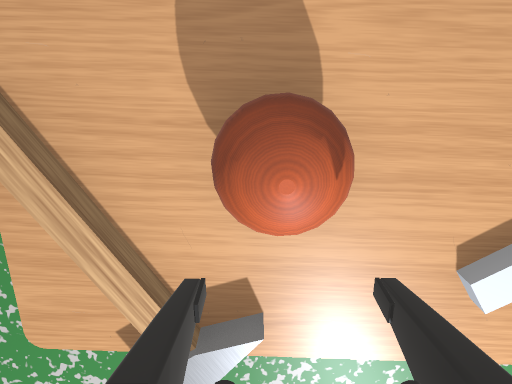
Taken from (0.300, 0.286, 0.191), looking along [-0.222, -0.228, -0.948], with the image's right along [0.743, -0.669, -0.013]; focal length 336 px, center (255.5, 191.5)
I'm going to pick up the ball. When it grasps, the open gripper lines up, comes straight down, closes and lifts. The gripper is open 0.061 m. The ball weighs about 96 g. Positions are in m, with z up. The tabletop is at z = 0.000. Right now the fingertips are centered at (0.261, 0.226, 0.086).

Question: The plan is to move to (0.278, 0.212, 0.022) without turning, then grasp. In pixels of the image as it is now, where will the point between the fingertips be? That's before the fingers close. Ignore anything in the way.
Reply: (320, 215)

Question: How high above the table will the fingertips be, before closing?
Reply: 0.022 m

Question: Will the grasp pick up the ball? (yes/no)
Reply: no

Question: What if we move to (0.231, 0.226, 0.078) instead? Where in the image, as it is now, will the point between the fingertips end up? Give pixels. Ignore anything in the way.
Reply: (231, 316)

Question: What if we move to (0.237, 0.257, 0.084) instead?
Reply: (183, 265)

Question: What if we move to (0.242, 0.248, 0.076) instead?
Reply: (212, 260)

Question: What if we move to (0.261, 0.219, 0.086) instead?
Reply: (301, 298)
